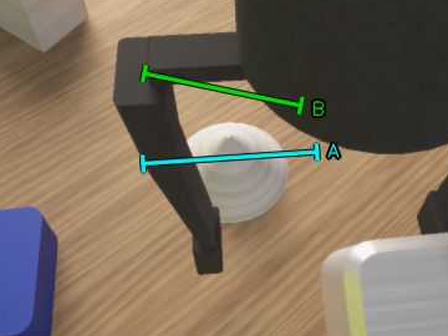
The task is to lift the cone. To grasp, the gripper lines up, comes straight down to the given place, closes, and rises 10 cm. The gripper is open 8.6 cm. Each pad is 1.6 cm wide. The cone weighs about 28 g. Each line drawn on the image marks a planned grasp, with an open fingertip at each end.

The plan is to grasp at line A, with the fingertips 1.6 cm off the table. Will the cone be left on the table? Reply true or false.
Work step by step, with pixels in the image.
Open fingertips: (143, 163) and (317, 151)
Way in: clear.
The fingers overlap it by 1.5 cm from their tips.
They meet a corner or a slope.
That's too steep for friction to hold.
Answer: true
